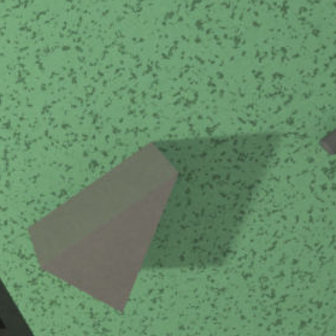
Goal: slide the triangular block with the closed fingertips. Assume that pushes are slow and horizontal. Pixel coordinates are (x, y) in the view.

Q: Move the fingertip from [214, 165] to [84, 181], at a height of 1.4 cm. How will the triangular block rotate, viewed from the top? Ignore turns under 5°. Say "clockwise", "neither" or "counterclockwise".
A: counterclockwise

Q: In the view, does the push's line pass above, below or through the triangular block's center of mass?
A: Above it

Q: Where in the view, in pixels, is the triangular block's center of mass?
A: [102, 233]

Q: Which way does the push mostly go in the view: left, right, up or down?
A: left
